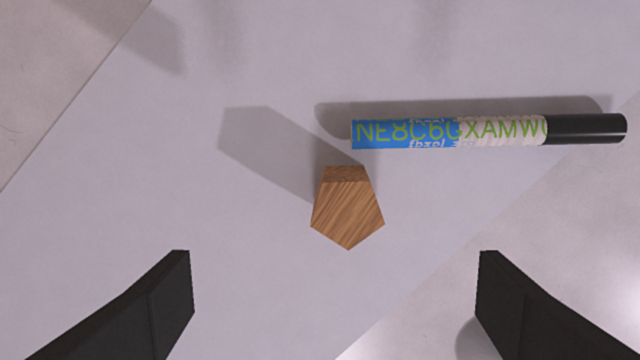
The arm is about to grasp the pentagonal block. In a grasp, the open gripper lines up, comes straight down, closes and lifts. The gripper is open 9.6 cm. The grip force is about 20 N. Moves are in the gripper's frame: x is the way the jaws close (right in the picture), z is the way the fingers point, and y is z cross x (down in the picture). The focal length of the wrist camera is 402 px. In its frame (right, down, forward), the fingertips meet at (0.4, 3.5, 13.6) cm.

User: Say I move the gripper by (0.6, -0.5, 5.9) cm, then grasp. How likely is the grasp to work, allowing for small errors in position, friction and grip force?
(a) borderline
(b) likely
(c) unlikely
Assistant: a

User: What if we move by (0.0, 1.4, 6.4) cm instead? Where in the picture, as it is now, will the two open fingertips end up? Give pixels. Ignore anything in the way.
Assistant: (237, 247) and (429, 247)

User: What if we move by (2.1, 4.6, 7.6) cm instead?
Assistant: (283, 292) and (459, 293)
